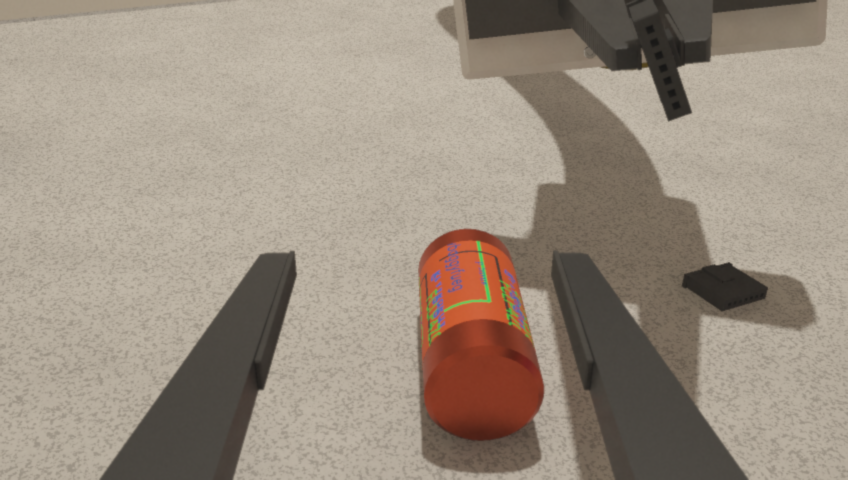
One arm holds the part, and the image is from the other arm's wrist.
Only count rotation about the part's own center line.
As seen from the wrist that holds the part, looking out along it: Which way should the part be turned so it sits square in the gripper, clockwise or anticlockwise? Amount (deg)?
17° anticlockwise
